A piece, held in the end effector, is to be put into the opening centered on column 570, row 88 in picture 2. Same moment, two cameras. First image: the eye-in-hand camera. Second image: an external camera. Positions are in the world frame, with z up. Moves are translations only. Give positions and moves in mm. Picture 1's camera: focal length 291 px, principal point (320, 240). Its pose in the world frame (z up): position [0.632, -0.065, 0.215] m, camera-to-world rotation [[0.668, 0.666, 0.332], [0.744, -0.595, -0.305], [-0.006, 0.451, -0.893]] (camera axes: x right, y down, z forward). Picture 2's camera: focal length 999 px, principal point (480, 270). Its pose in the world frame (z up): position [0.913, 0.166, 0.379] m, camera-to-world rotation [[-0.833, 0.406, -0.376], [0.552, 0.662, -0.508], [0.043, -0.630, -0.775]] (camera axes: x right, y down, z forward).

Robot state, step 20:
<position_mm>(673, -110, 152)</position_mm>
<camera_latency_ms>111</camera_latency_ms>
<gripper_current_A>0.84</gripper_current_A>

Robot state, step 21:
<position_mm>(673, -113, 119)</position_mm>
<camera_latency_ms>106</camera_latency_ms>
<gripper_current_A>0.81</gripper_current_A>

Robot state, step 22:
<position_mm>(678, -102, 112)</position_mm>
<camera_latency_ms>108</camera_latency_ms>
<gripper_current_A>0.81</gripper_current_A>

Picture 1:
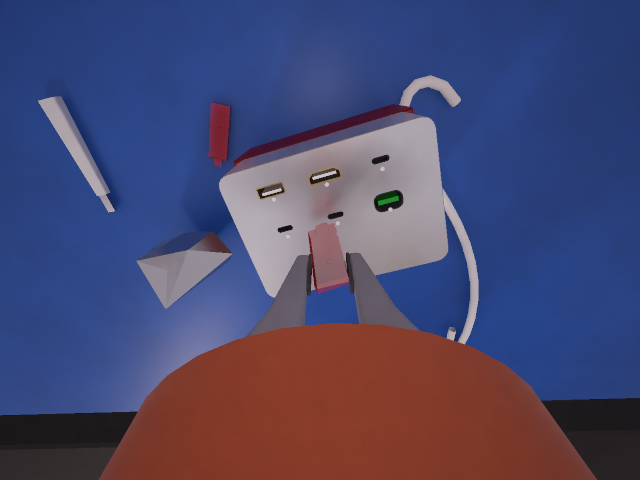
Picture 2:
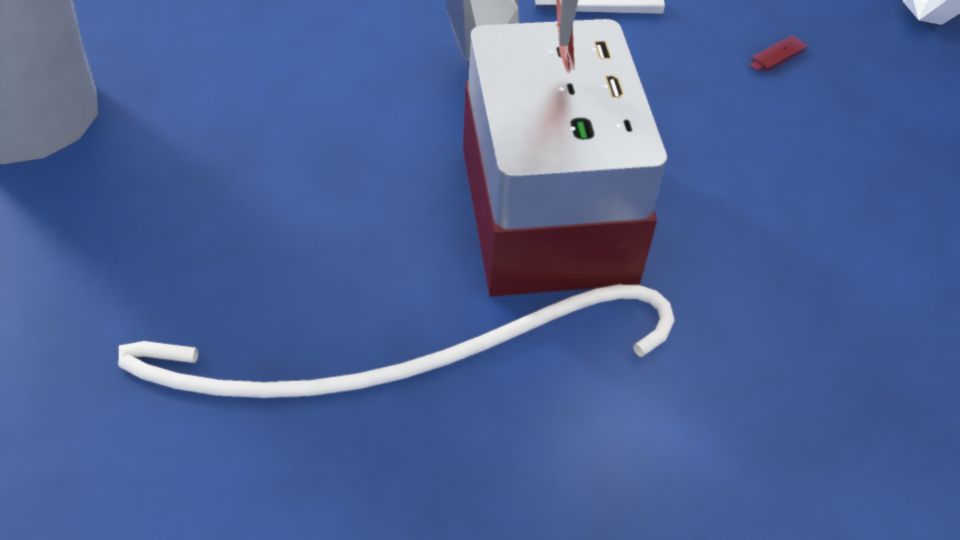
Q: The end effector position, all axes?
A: (678, -102, 112)

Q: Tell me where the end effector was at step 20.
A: (673, -110, 152)

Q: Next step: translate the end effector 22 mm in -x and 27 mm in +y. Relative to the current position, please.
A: (-22, 27, 0)
